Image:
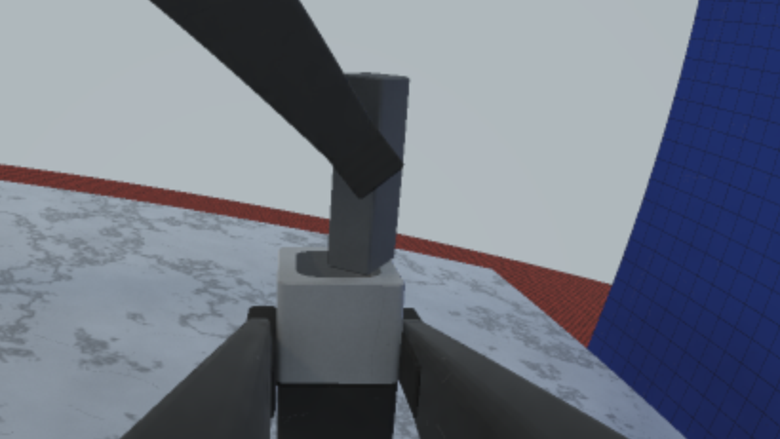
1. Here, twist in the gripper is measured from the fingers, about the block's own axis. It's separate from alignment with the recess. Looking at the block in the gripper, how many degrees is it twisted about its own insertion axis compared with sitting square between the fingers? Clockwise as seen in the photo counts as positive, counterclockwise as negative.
32°

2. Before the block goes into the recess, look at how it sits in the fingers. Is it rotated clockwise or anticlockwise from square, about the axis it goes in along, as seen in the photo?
It's rotated clockwise from square.

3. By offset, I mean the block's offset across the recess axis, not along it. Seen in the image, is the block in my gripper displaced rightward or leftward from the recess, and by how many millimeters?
Rightward, 5.3 mm

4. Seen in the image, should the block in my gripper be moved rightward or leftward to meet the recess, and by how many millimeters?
Leftward, 5.3 mm

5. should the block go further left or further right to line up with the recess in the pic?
further left

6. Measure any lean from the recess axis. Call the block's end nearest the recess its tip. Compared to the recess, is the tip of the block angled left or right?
Left.

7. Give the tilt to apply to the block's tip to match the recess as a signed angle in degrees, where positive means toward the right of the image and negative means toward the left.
+2°

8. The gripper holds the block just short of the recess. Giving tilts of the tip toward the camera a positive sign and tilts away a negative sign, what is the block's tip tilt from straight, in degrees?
-5°

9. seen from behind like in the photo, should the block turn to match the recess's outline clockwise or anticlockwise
anticlockwise

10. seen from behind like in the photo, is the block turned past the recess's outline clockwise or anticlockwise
clockwise
